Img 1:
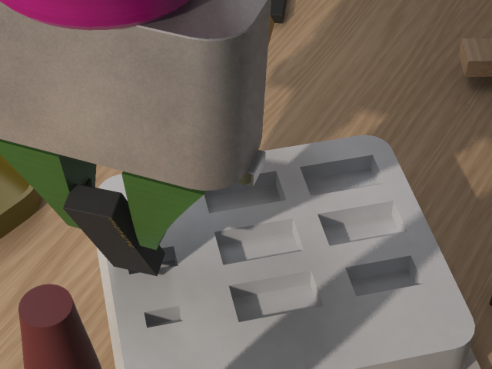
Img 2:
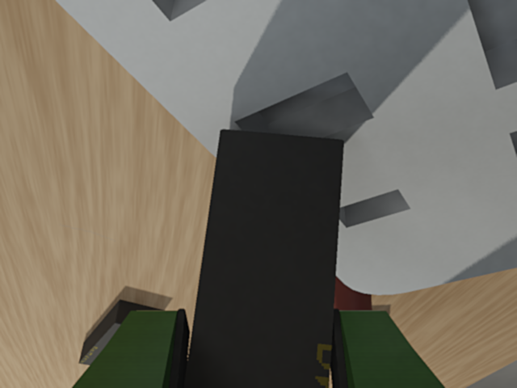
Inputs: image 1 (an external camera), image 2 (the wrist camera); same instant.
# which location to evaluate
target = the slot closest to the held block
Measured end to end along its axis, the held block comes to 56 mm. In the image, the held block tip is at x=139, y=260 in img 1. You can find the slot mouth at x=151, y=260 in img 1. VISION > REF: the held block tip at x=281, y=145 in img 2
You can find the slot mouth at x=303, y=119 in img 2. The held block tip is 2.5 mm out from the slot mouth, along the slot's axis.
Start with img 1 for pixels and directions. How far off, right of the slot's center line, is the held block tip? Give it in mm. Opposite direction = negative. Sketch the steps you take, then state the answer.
Tip at x=139, y=260, slot at x=151, y=260
Gap along the axis ≈ 2.5 mm
Pushed straight in, it lands at x=140, y=264
Its miss has a component of 11.8 px left
Scale that way ≈ 2.55 px/mm
Offset = 11.8 / 2.55 = 4.6 mm
Answer: -4.6
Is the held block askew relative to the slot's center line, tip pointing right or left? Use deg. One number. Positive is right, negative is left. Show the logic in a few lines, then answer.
Tip at x=139, y=260
50 mm back along its center line: x=97, y=207
If it were straight, that would be at x=127, y=170
The difference has a component of 34.4 px left
At about 2.87 px/mm, that's 34.4 / 2.87 = 12.0 mm
Its back end leans asin(12.0 / 50) = 14° that way, so its tip points right
Answer: +14
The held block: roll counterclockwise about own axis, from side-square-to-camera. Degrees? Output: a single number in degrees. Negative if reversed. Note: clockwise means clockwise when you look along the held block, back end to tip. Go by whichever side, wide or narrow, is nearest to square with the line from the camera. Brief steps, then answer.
Across its tip, its midline runs from x=135, y=271 to x=143, y=248
Square to the camera, that would run from x=129, y=268 to x=149, y=252
So it's rolled about 35° counterclockwise
Answer: +35
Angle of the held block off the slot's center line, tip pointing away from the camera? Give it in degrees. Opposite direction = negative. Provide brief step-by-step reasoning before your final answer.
Tip at x=139, y=260
50 mm back along its center line: x=97, y=207
If it were straight, that would be at x=127, y=170
The difference has a component of 26.3 px towards the camera
At about 2.03 px/mm, that's 26.3 / 2.03 = 13.0 mm
Its back end leans asin(13.0 / 50) = 15° that way, so its tip points away from the camera
Answer: +15
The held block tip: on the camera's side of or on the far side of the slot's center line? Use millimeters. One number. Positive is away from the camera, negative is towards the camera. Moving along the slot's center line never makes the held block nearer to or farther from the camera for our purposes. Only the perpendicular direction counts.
-1.4
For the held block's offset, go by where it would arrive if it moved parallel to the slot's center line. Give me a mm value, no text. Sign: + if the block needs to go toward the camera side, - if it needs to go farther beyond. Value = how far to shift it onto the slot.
-1.4
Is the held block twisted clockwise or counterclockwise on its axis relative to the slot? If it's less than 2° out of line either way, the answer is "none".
clockwise
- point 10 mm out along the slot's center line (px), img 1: x=149, y=243
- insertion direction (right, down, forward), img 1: [0.00, 0.70, 0.72]
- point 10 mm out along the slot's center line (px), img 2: x=305, y=168
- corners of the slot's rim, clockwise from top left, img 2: x=234, y=121, x=347, y=72, x=374, y=117, x=267, y=158
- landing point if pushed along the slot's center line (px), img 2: x=281, y=134
